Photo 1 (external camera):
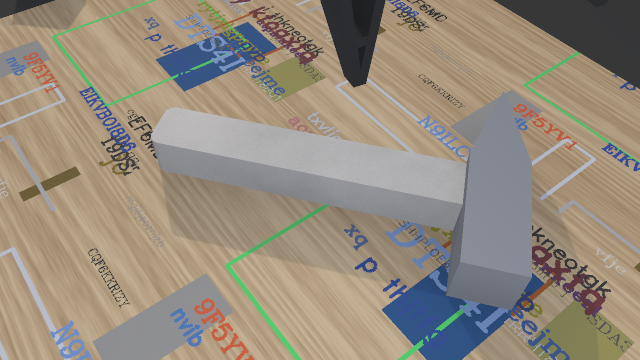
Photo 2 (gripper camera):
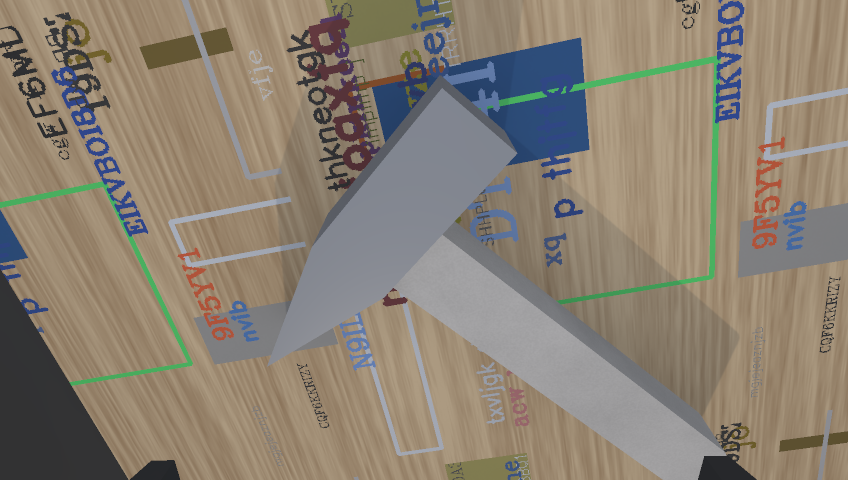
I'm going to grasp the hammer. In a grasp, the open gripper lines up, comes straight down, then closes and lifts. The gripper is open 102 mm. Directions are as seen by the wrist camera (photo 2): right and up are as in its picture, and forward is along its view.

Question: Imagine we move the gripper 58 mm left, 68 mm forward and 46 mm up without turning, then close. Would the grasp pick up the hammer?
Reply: No

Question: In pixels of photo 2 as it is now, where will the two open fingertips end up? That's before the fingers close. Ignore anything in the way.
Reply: (97, 240) and (408, 235)
